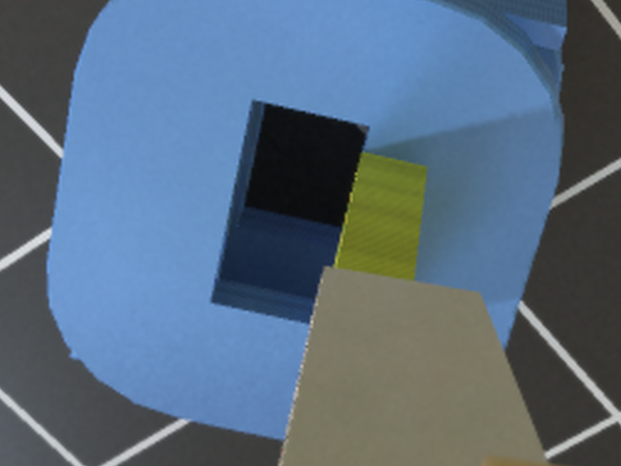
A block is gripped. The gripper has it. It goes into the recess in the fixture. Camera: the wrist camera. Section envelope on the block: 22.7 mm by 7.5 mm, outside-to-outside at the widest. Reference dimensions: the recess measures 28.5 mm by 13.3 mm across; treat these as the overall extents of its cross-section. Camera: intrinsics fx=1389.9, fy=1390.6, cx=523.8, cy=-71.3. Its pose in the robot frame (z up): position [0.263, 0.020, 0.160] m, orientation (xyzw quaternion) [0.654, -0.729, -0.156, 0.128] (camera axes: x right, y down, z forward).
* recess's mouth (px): (287, 217)
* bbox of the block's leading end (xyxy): [319, 151, 427, 338]
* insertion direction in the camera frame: [0.02, -0.40, 0.92]
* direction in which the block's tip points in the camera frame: [-0.01, -0.28, 0.96]
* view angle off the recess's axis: 36°
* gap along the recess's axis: 1.6 mm
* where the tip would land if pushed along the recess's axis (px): (374, 238)
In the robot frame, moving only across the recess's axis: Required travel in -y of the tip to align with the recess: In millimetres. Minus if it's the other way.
-9.4
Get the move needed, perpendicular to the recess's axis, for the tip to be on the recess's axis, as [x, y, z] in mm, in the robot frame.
[3.9, 9.4, 0.0]
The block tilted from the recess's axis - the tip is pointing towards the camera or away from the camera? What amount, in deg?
away, 7°
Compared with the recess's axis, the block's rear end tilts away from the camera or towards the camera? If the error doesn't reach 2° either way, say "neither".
towards
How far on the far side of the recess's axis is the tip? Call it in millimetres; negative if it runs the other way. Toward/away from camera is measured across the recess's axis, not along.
0.3
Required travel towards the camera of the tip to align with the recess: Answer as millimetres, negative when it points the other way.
0.3
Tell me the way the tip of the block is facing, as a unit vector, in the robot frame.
[-0.12, 0.05, -0.99]
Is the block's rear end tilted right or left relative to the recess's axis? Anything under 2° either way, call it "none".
none
